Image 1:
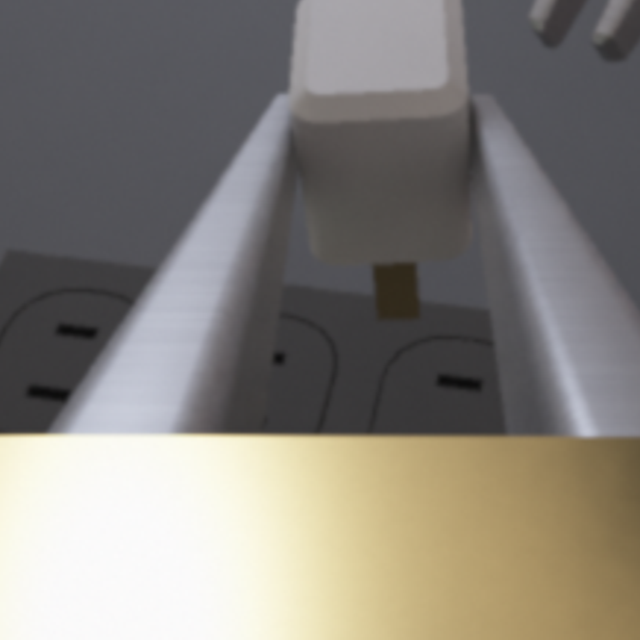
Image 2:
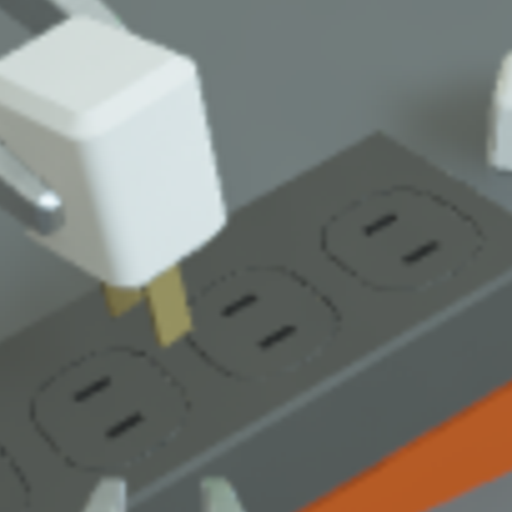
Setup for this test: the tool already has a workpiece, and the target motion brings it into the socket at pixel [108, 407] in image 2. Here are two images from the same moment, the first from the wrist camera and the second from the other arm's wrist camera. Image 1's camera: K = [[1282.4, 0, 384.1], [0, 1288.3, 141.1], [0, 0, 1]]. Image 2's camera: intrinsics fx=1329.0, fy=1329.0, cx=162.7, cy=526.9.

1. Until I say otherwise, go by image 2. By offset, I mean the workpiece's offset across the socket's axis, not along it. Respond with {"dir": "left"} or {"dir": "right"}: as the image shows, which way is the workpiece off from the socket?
{"dir": "right"}
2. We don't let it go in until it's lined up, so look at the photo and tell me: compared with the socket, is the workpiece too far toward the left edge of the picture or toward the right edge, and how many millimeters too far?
Toward the right edge, 11.7 mm
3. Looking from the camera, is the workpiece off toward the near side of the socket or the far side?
Near side
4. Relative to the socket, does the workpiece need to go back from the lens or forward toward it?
Back from the lens, 5.5 mm.
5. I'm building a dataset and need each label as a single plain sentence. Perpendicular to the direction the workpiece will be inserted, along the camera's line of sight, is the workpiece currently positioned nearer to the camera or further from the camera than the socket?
It is positioned nearer to the camera.
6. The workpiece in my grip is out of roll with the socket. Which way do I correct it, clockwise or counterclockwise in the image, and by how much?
Clockwise, by 10.7°.
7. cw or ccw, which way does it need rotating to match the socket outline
cw
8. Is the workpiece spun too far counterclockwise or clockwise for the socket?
Counterclockwise
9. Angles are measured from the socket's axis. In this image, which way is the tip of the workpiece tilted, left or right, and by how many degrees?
Left, 2.3 degrees
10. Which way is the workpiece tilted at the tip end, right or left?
Left
